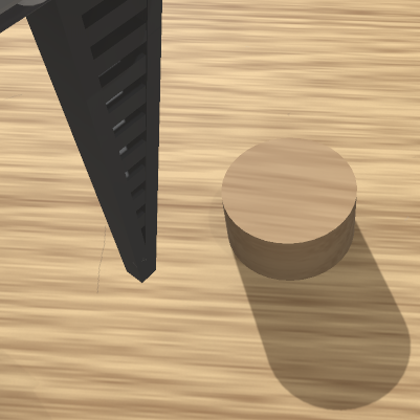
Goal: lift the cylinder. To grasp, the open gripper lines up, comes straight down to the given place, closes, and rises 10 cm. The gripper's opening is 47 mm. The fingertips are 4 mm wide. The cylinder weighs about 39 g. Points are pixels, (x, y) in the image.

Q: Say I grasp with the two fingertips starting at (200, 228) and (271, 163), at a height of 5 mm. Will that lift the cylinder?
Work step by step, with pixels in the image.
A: Way in: clear.
The fingers overlap it by 22 mm from their tips.
They only catch its edge, so the first finger pushes it aside.
Answer: No.
